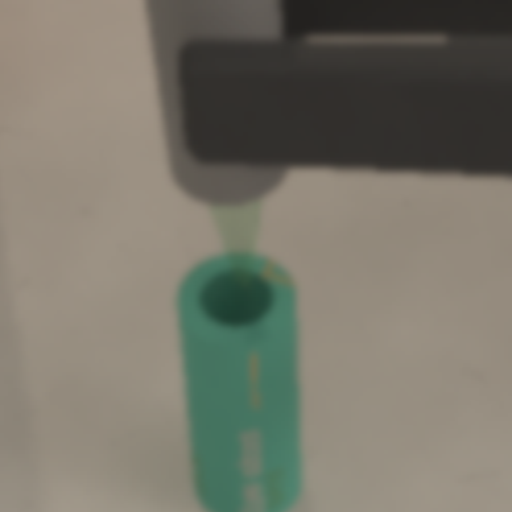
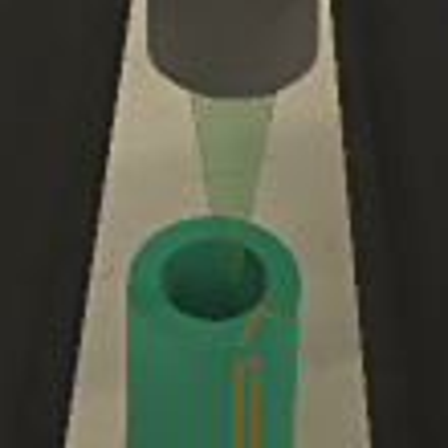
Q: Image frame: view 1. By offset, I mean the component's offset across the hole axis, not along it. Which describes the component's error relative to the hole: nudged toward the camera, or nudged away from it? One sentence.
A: It's nudged away from the camera.
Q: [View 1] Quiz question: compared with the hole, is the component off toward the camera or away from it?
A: Away from it
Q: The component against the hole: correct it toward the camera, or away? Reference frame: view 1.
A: toward the camera
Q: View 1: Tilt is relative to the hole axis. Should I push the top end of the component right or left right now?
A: Right
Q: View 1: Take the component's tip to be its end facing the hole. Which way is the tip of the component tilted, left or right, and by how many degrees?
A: Right, 2 degrees
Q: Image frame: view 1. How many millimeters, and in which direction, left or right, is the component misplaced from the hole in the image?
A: 1.2 mm, right
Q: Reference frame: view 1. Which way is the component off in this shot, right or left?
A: It's off to the right.
